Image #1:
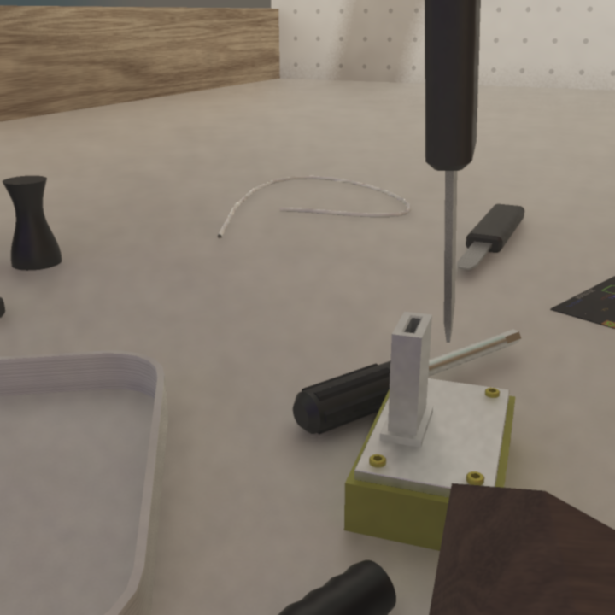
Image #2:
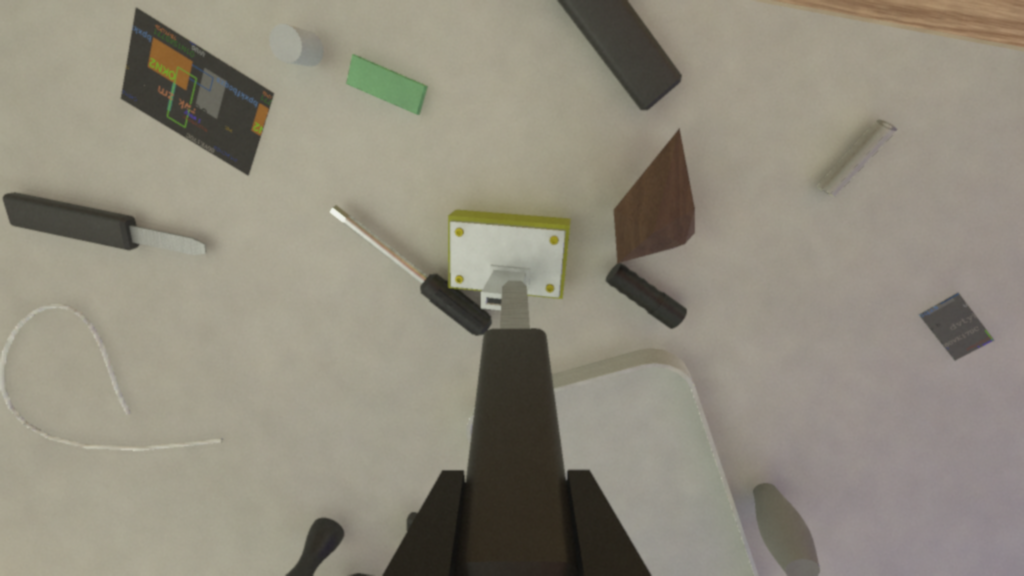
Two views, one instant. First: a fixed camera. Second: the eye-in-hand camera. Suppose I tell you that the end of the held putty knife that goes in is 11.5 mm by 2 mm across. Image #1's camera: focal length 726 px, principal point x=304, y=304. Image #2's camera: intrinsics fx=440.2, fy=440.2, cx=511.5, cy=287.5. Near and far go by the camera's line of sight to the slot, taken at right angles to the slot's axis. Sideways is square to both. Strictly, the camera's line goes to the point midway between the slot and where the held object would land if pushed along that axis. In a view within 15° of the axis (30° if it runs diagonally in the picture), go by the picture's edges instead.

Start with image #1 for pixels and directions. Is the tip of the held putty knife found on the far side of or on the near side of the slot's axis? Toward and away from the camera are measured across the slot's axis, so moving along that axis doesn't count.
Near side

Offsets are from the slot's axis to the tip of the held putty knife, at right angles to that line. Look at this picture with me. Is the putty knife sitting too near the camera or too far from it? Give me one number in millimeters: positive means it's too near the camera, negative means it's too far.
+8.8 mm

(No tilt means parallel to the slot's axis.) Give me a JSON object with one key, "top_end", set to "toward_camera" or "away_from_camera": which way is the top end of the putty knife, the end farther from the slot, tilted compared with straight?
{"top_end": "toward_camera"}

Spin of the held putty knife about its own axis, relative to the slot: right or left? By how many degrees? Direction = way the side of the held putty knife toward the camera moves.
3 degrees right

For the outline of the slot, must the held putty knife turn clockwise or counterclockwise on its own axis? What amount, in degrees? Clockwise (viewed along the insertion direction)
3 degrees clockwise

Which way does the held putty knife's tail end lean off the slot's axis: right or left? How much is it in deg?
3 degrees left

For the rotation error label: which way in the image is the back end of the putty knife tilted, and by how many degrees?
Left, 3°

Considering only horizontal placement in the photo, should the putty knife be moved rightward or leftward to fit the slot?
It should be moved leftward.
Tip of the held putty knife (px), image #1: x=449, y=336
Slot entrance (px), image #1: x=412, y=324
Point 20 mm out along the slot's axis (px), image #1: x=416, y=260
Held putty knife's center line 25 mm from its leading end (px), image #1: x=450, y=257
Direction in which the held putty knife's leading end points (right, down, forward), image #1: [0.09, 0.87, 0.49]
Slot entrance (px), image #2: x=499, y=302
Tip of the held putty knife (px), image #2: x=514, y=281
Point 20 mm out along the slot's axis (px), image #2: x=491, y=319
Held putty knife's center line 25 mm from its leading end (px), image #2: x=514, y=304
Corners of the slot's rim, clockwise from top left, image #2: x=486, y=298, x=511, y=300, x=511, y=306, x=486, y=303
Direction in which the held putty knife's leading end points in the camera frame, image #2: [0.00, -0.41, 0.91]
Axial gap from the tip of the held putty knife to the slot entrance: 0.6 mm
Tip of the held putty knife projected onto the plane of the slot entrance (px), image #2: x=514, y=280
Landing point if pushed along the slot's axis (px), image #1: x=449, y=338
